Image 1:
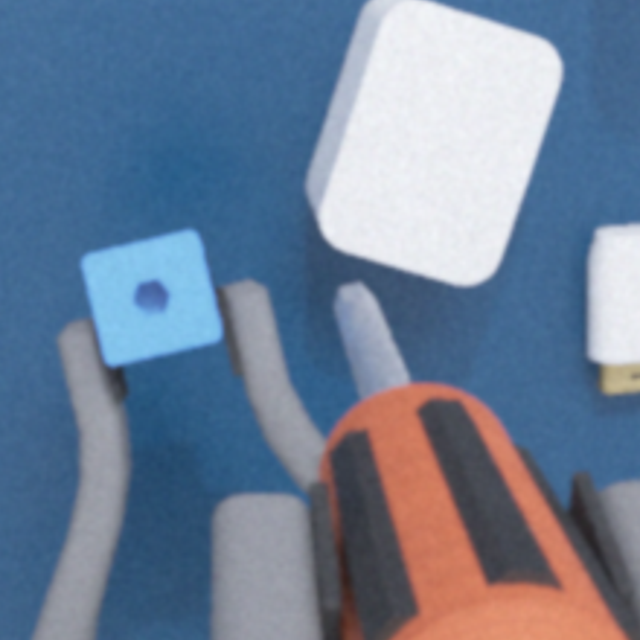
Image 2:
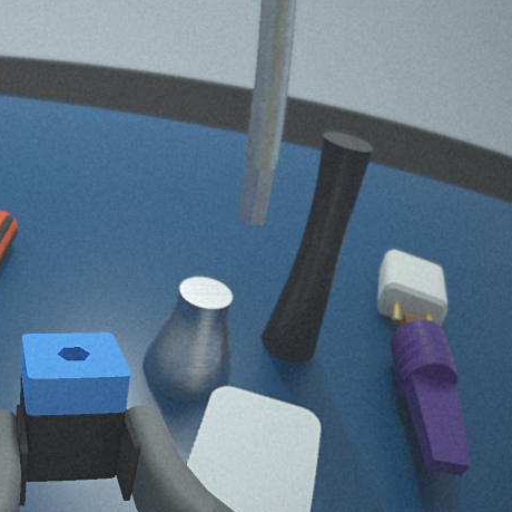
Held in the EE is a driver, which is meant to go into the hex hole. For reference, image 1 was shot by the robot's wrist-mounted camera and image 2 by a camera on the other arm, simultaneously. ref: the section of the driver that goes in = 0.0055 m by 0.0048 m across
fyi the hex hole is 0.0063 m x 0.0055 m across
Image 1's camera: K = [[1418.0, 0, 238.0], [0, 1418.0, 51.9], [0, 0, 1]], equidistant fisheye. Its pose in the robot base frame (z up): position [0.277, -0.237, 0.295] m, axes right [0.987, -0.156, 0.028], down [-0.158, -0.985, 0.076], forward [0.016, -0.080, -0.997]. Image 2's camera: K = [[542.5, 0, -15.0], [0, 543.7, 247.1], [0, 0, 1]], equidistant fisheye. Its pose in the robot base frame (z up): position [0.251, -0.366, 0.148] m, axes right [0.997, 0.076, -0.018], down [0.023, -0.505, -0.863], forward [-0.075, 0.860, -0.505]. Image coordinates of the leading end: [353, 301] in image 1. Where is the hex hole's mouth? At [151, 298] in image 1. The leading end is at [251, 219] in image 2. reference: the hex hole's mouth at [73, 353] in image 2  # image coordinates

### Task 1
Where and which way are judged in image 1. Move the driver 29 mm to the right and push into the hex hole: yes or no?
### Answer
No. That move goes the wrong way. Tilt the driver's rear end 12° toward the top of the picture, pivoting on its leading end. Move the driver 29 mm to the left. Then guide it straight in.
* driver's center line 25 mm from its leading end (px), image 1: [370, 349]
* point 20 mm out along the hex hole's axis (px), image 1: [141, 300]
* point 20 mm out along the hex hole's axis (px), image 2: [80, 251]
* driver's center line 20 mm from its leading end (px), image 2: [269, 104]
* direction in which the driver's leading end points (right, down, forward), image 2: [0.04, 0.88, 0.48]
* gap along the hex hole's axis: 28 mm
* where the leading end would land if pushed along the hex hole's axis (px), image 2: [227, 365]
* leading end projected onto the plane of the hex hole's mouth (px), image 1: [340, 297]
